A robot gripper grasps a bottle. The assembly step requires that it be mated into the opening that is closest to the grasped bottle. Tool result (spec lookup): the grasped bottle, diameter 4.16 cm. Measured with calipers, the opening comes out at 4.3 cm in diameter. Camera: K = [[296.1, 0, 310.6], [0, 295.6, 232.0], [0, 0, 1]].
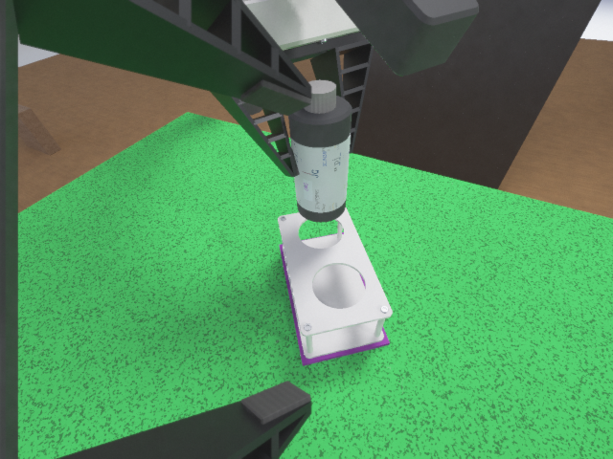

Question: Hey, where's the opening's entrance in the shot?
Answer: (320, 230)

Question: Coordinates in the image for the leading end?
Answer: (321, 206)

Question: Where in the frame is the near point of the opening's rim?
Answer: (321, 248)

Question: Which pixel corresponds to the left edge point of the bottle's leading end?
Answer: (299, 207)

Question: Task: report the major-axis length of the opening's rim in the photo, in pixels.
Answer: 46 px

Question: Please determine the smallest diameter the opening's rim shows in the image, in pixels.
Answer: 34 px

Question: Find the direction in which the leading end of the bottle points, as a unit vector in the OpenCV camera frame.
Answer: [0.04, 0.67, 0.74]

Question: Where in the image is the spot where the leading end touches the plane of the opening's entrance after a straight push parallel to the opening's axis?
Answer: (321, 230)

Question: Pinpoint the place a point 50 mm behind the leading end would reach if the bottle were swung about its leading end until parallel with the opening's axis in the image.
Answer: (320, 157)

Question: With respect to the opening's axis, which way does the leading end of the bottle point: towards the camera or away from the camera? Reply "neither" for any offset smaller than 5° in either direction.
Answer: neither

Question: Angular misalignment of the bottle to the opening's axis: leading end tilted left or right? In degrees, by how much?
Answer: 0°
